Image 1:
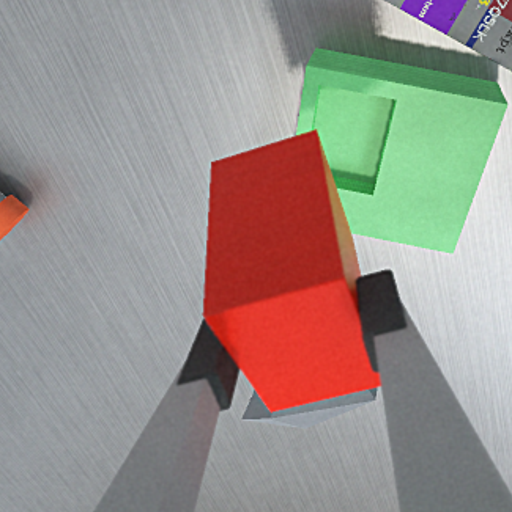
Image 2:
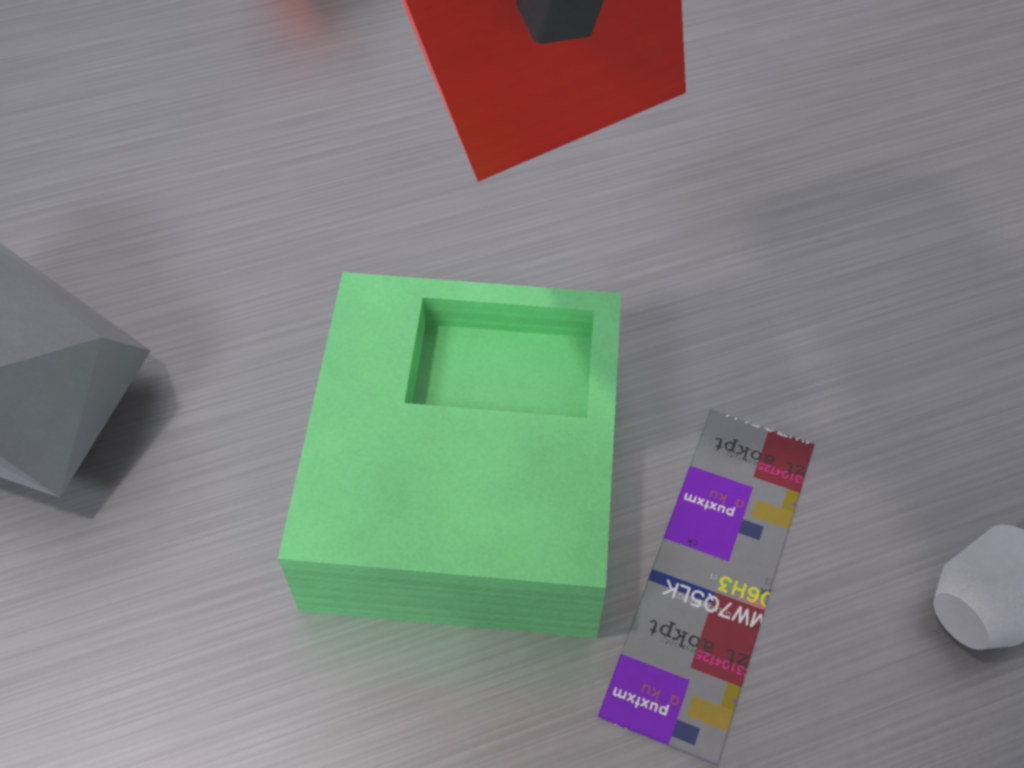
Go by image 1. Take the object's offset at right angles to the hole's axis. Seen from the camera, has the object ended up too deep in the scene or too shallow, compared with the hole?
Too shallow
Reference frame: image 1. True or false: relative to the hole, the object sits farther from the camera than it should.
False
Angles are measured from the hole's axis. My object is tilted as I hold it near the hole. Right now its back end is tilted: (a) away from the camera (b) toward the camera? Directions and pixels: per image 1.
a
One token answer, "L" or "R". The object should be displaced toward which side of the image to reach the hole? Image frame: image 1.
R
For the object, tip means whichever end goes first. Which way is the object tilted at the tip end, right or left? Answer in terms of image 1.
Left
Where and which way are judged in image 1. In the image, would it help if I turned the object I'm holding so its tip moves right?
Yes
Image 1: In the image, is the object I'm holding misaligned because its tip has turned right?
No
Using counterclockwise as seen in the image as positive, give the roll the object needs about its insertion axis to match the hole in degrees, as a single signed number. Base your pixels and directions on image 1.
-25
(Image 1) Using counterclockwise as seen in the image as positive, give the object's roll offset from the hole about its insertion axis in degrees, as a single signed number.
25
